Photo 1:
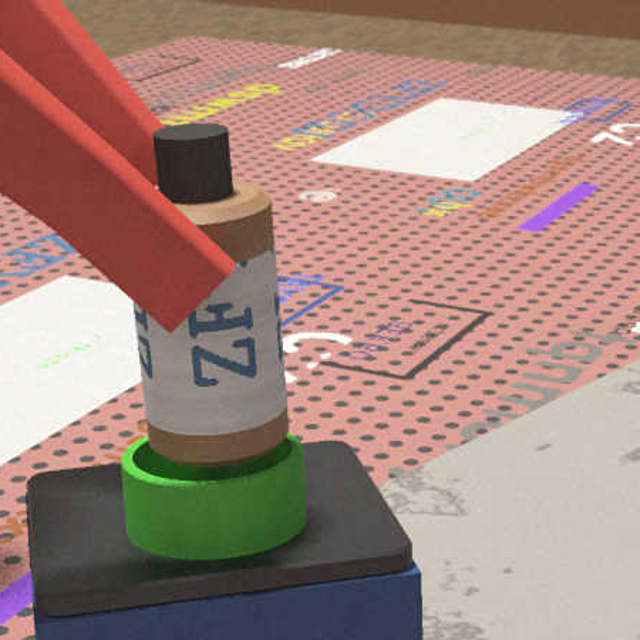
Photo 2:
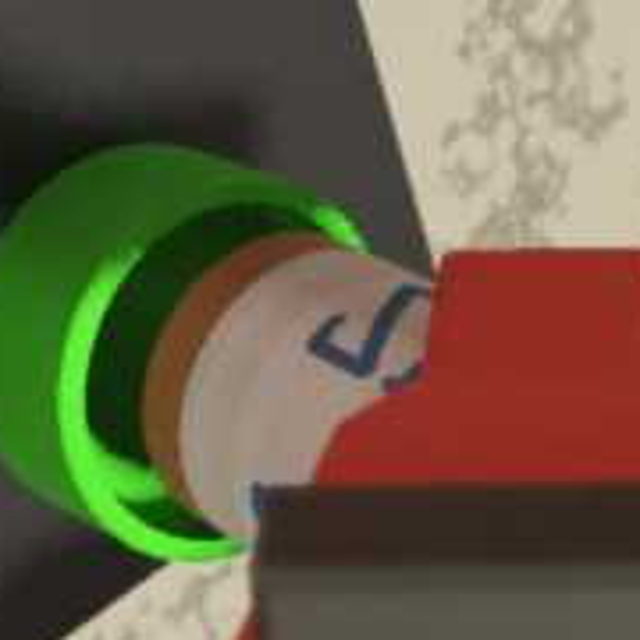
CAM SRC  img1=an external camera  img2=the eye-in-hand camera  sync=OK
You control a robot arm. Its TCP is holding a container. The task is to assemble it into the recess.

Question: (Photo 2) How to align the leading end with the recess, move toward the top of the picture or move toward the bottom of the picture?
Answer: down
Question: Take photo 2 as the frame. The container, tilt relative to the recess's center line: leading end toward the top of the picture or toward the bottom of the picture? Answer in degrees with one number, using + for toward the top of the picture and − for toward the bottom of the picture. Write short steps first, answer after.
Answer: Leading end at [261, 374]
10 mm back along its center line: [330, 412]
If it were straight, that would be at [332, 405]
The difference has a component of 7.3 px toward the bottom of the picture
At about 11.59 px/mm, that's 7.3 / 11.59 = 0.6 mm
Its rear end leans asin(0.6 / 10) = 3° that way, so its leading end points toward the top of the picture
So: 3
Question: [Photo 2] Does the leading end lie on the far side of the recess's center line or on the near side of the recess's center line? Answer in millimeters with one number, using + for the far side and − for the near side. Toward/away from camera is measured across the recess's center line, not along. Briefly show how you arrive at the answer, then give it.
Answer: Photo 2: leading end at [261, 374], recess at [235, 375]
Photo 1: leading end at [220, 442], recess at [212, 451]
Let g be the gap along the axis, d the offset away from photo 2's camera, and s the offset downward in photo 2
s ≈ -1.0 mm
In photo 2 it looks 2.1 mm out along the axis: 0.64 g + 0.77 d = 2.1
In photo 1 it looks 1.7 mm out along the axis: 0.94 g - 0.25 d - 0.25 s = 1.7
Solving: g = 1.9 mm, d = 1.2 mm
So: 1.2
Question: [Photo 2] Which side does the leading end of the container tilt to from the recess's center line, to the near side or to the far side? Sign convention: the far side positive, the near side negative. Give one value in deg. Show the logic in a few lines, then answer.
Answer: If it were straight, the container would be seen about 41° from end-on
It's seen about 42° from end-on
Its rear end leans 42 - 41 = 1° to the far side, so its leading end points to the near side
So: -1
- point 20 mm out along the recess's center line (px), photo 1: [206, 354]
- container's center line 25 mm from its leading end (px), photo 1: [208, 323]
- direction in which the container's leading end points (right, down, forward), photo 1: [0.04, 0.94, 0.35]
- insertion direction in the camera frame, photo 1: [0.02, 0.96, 0.29]
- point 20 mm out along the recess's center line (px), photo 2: [379, 439]
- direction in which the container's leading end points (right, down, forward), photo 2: [-0.68, -0.40, 0.61]
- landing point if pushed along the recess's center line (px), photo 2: [249, 369]
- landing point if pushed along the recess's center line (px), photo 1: [220, 451]
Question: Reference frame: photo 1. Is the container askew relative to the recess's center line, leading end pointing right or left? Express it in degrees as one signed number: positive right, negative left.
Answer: 2
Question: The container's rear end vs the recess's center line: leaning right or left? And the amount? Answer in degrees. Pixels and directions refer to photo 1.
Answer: left, 2°
